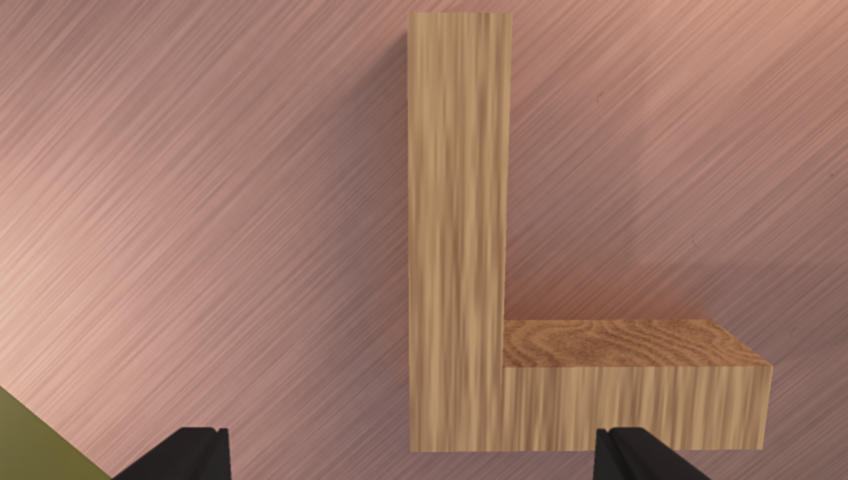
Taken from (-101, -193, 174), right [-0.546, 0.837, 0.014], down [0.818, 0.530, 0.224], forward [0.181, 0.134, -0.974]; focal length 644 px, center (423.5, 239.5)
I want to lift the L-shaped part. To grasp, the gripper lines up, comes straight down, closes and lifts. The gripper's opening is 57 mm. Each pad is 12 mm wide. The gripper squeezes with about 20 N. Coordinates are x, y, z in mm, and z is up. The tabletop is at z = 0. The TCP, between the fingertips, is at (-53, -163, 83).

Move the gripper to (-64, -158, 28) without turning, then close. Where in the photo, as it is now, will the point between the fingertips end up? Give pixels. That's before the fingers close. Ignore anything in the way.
(455, 308)

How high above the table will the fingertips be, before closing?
28 mm

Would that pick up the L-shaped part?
Yes.

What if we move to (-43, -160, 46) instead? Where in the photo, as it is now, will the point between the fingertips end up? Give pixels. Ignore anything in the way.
(398, 409)
